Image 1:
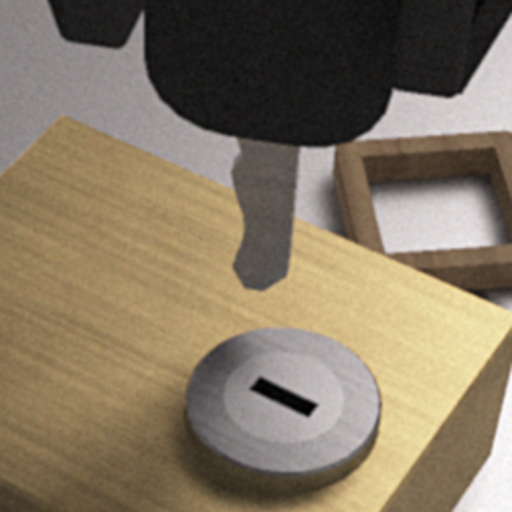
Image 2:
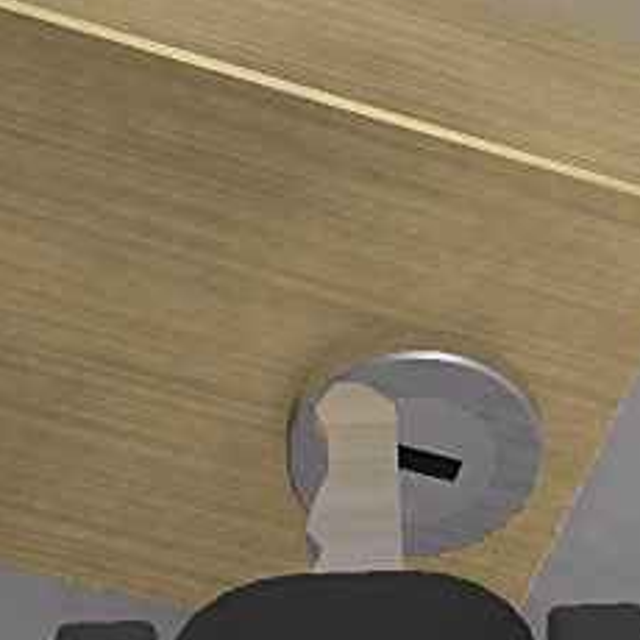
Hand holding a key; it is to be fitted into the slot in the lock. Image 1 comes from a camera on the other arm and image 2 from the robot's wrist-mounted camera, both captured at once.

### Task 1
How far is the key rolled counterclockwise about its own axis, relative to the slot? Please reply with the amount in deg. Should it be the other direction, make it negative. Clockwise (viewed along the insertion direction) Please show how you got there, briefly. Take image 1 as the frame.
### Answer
Across its tip, its midline runs from [245, 282] to [264, 285]
Matched to the slot, that would run from [247, 280] to [263, 287]
So it's rolled about 20° counterclockwise
So: 20
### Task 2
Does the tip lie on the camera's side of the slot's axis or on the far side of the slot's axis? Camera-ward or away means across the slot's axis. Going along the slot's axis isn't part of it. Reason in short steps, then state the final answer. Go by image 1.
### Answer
Image 1: tip at [255, 283], slot at [283, 397]
Image 2: tip at [348, 393], slot at [416, 460]
Let g be the gap along the axis, d the offset away from image 1's camera, and s the offset to the right in image 1
s ≈ -4.1 mm
In image 1 it looks 12.4 mm out along the axis: 0.65 g + 0.76 d + 0.01 s = 12.4
In image 2 it looks -5.6 mm out along the axis: 0.63 g - 0.78 d - 0.06 s = -5.6
Solving: g = 5.3 mm, d = 11.8 mm
So: Far side
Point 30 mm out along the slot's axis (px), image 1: [301, 197]
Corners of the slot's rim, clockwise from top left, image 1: [259, 376], [319, 404], [308, 418], [248, 389]
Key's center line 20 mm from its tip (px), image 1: [264, 149]
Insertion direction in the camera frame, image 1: [-0.01, 0.61, 0.79]
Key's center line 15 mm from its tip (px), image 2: [350, 518]
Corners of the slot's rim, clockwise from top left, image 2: [378, 438], [463, 460], [453, 482], [368, 460]
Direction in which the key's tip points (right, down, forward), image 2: [-0.07, -0.43, 0.90]
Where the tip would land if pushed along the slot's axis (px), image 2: [348, 352]
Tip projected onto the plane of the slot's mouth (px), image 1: [253, 316]
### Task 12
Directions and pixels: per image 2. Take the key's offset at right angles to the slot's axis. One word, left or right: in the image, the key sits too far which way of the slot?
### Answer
left
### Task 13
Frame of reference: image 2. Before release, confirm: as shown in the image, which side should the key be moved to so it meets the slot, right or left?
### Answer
Right
